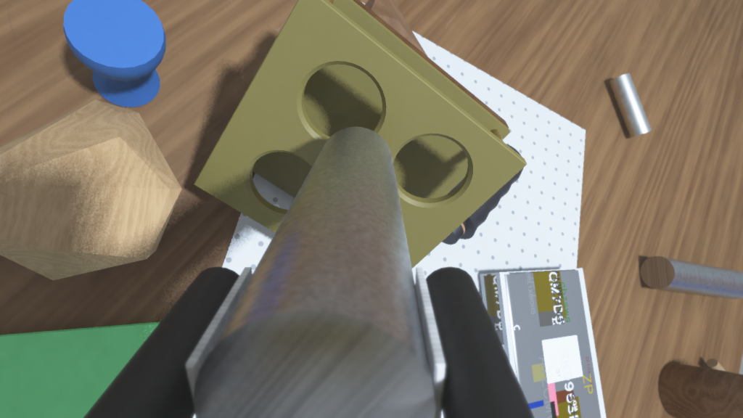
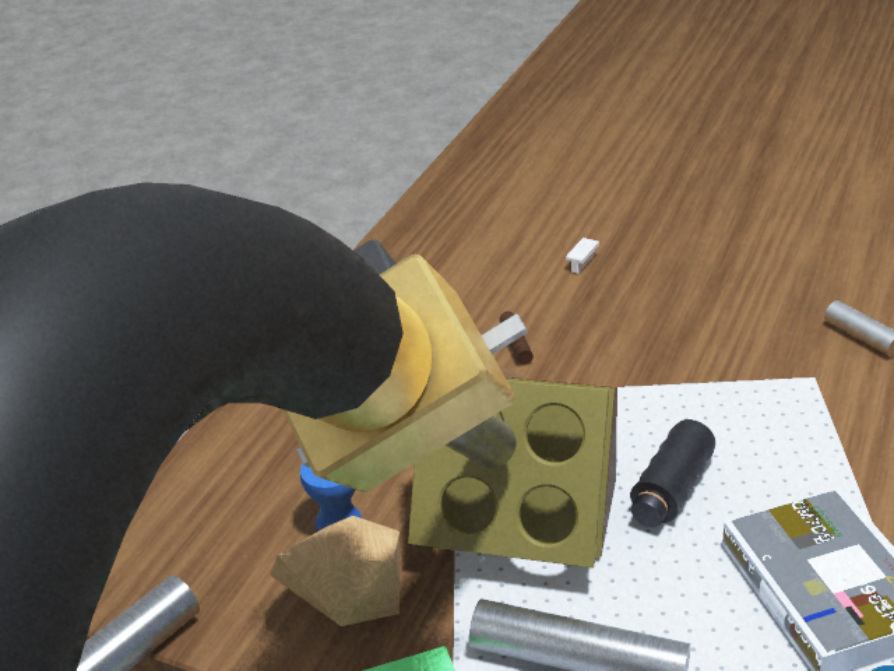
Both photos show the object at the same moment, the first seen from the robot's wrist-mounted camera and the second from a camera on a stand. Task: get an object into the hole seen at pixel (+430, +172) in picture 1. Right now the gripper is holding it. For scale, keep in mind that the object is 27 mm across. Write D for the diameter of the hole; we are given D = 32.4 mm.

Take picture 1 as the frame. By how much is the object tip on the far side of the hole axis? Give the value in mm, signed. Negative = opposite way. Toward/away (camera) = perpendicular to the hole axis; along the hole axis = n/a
-11.5
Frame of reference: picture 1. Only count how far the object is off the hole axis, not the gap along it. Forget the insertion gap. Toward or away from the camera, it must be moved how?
Away from the camera
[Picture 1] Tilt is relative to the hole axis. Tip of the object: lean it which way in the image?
Right
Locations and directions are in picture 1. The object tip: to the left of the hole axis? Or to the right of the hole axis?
Left
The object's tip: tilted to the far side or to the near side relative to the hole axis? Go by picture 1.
Far side
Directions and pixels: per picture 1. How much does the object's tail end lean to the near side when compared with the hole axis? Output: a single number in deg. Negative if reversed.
12.6
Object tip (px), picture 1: (356, 163)
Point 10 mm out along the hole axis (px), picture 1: (431, 184)
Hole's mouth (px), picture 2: (553, 434)
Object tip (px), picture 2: (492, 443)
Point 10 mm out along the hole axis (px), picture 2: (551, 435)
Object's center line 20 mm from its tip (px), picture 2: (483, 437)
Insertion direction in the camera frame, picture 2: [0.24, 0.02, 0.97]
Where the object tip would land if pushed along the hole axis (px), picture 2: (498, 441)
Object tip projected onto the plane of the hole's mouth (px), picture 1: (361, 142)
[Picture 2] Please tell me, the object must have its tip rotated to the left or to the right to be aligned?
To the left.
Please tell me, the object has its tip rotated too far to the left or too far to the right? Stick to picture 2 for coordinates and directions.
Too far to the right.
